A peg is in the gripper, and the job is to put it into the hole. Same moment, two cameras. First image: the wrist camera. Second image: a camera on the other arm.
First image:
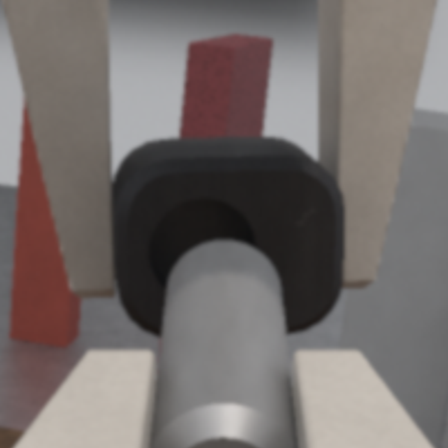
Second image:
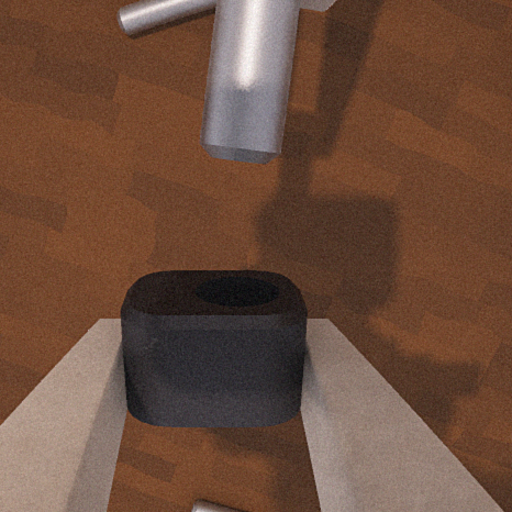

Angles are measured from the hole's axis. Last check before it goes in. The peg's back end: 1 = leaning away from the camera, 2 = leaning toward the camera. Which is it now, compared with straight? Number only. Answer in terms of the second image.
1
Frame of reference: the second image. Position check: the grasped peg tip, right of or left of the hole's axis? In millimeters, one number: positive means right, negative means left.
-0.1
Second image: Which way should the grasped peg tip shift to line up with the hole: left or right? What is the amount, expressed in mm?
Right, 0.1 mm
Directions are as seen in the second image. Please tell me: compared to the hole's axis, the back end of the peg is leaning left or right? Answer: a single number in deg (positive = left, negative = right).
-7
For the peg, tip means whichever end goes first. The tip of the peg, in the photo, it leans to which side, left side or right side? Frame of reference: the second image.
left
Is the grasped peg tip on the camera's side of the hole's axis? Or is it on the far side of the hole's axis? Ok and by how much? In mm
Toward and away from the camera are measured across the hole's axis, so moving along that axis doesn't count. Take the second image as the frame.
Camera's side, 1.0 mm
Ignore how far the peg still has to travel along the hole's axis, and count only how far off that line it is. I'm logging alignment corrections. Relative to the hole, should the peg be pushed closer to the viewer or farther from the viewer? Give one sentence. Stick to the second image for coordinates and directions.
It should be pushed farther from the viewer.
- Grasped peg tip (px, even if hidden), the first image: [224, 287]
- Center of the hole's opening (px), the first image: [203, 251]
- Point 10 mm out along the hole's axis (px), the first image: [213, 274]
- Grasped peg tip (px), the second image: [238, 160]
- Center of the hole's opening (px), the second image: [237, 290]
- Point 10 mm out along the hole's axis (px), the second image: [238, 221]
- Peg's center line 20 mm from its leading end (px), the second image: [257, 11]
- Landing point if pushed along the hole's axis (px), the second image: [236, 293]
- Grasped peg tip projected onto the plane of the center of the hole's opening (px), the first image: [203, 243]
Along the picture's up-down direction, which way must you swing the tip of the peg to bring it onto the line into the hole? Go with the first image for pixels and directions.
Downward
